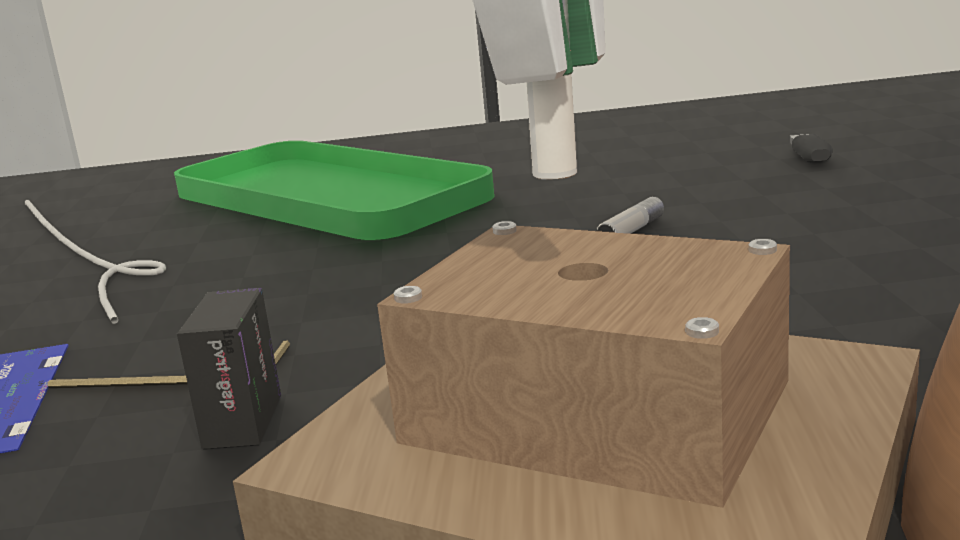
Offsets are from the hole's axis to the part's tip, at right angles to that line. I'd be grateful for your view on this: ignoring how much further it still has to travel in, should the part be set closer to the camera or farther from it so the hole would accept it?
farther

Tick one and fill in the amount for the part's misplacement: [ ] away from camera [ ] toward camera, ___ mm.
Toward camera, 4 mm

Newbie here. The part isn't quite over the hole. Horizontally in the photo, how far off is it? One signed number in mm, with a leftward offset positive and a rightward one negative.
+5 mm

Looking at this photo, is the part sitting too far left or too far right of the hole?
It's sitting too far left.
